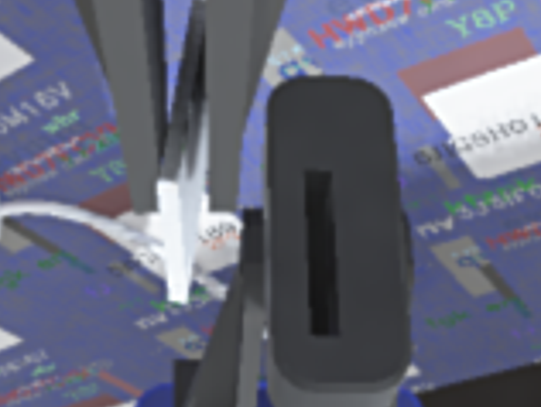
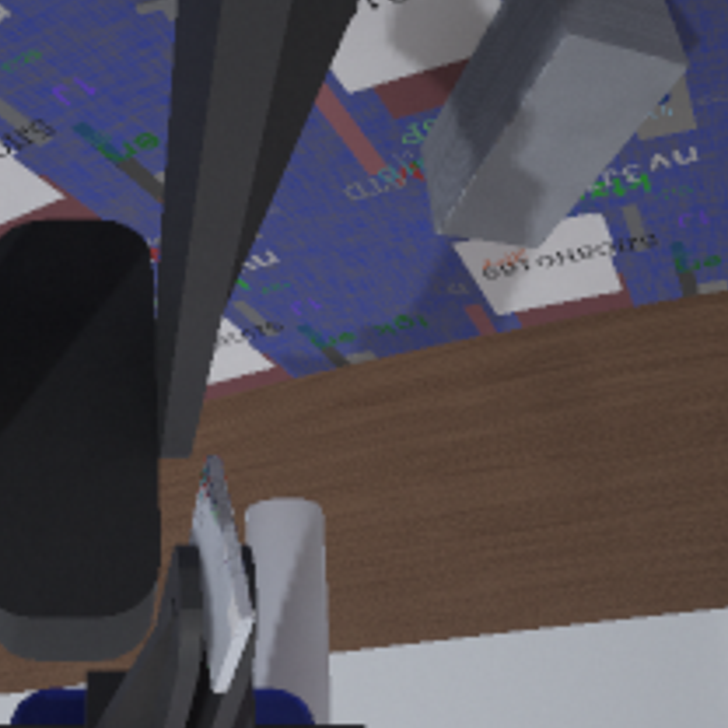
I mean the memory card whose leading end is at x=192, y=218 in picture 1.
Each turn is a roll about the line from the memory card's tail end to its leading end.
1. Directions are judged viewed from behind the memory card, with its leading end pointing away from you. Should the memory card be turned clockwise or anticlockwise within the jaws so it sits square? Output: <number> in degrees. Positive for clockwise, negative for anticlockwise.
-8.1
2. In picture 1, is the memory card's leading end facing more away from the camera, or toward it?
away
